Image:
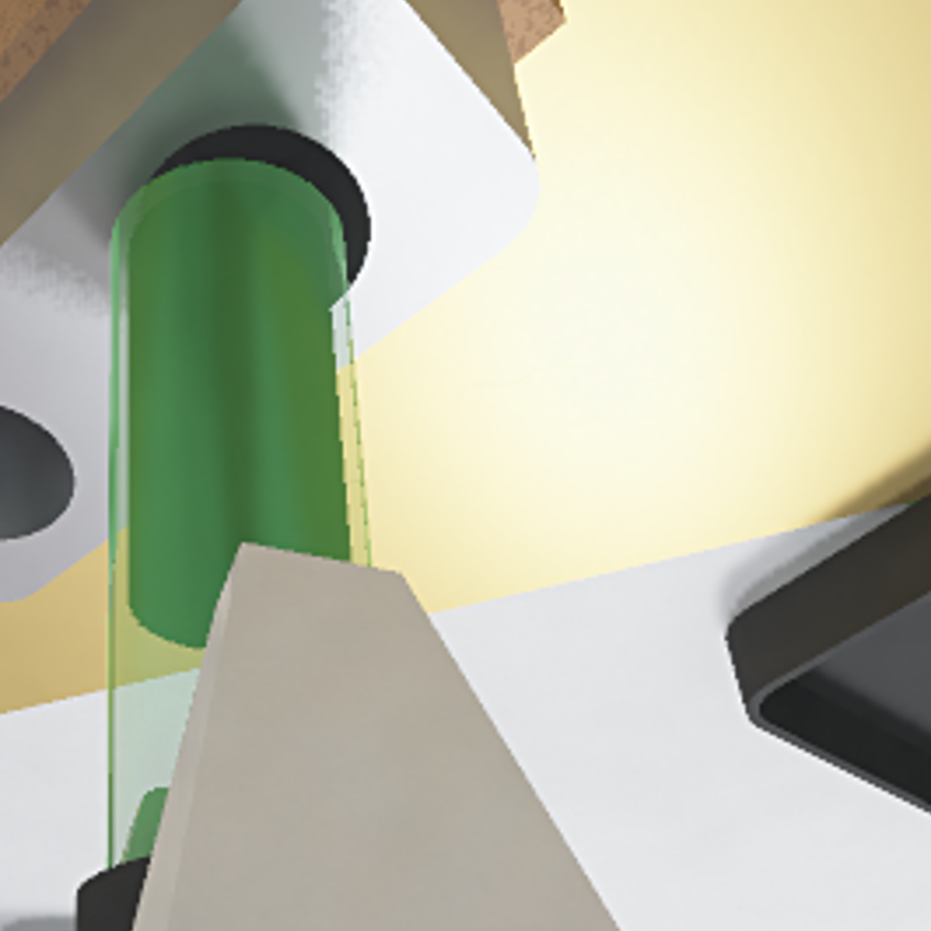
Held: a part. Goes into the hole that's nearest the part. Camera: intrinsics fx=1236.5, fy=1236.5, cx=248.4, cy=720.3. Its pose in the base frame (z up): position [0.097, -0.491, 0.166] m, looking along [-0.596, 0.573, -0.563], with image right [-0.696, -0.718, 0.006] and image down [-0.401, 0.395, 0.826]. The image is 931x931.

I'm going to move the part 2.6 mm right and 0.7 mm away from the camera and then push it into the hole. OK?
No. Tilt the part's back end 11 degrees towards the camera, pivoting on its leading end. Then make that move, and slide it straight in.
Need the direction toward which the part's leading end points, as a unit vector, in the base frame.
[0.16, -0.11, -0.98]
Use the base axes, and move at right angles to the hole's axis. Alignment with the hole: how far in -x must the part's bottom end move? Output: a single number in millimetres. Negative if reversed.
+2.3
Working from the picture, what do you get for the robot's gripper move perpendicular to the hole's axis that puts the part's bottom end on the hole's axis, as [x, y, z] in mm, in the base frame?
[-2.3, -1.4, 0.0]
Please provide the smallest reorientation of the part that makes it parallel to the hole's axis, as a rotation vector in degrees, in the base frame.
[7, 9, 0]
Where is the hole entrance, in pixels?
[253, 237]
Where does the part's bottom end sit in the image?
[227, 245]
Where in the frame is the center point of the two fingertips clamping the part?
[244, 711]
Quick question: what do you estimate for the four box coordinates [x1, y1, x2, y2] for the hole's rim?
[135, 125, 370, 333]
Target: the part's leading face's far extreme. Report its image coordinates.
[227, 317]
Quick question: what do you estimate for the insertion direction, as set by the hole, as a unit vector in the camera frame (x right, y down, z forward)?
[-0.01, -0.83, 0.56]
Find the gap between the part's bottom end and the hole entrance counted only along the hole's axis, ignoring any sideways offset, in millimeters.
2.2 mm
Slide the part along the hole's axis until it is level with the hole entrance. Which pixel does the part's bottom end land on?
[227, 232]
